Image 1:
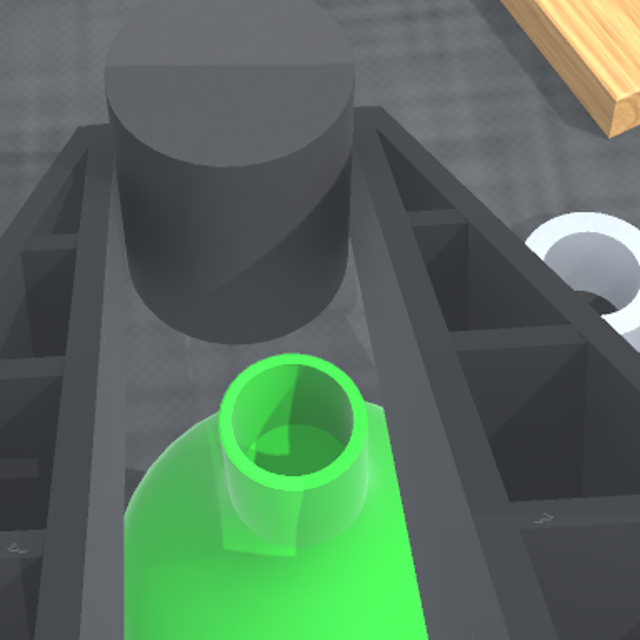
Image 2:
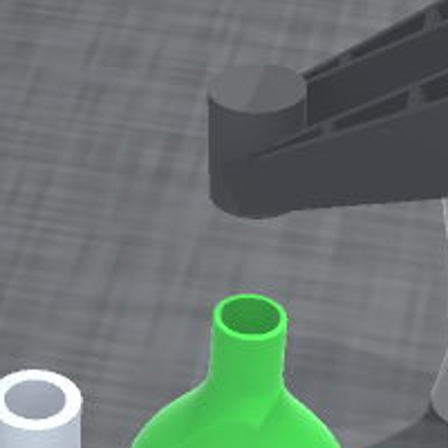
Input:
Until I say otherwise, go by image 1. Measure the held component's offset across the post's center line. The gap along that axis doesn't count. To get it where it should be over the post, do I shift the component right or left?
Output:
right
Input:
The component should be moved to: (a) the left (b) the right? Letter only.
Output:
b
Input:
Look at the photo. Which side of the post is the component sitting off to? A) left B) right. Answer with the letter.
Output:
A
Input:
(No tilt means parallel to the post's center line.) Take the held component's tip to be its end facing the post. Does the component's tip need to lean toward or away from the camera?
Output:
It needs to lean away from the camera.
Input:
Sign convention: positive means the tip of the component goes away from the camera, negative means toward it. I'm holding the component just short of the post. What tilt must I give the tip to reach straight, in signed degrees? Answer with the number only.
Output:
4
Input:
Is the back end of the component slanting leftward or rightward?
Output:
It slants rightward.
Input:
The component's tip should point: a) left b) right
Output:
b
